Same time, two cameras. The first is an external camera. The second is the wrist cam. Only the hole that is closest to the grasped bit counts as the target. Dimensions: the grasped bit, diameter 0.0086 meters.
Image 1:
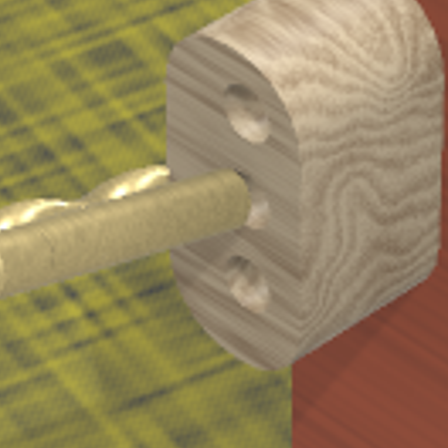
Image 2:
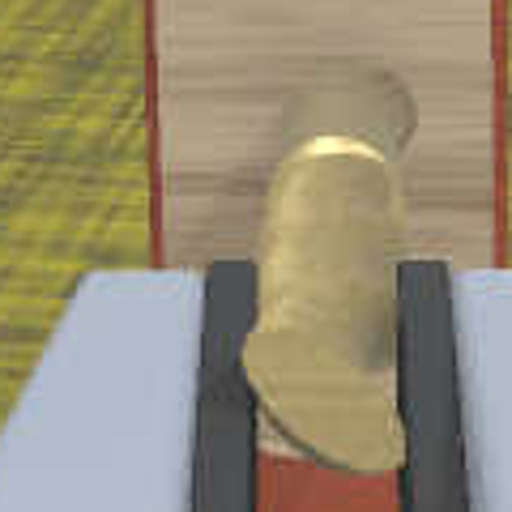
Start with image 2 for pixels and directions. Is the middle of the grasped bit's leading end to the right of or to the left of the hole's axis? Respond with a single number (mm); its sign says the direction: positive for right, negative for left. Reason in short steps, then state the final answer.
Leading end at (339, 122), hole at (360, 117)
Gap along the axis ≈ 1.1 mm
Pushed straight in, it lands at (339, 117)
Its miss has a component of 21.3 px left
Scale that way ≈ 12.65 px/mm
Offset = 21.3 / 12.65 = 1.7 mm
So: -1.7
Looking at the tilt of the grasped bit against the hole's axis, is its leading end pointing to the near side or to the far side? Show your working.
Leading end at (339, 122)
50 mm back along its center line: (334, 217)
If it were straight, that would be at (344, 431)
The difference has a component of 201.2 px to the near side
At about 15.0 px/mm, that's 201.2 / 15.0 = 13.4 mm
Its back end leans asin(13.4 / 50) = 16° that way, so its leading end points to the far side
So: Far side
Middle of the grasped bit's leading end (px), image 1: (232, 197)
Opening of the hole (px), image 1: (247, 200)
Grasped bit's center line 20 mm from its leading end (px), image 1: (125, 228)
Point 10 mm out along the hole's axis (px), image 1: (192, 232)
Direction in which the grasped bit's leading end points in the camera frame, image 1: [0.69, -0.18, 0.70]
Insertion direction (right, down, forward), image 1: [0.72, -0.41, 0.56]
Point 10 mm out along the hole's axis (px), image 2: (362, 168)
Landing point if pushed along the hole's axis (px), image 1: (238, 194)
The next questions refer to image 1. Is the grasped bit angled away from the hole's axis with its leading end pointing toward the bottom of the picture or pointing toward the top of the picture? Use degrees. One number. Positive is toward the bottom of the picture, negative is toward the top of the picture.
11
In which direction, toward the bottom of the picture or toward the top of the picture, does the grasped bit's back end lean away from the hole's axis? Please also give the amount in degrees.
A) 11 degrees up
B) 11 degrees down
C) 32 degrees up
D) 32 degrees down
A
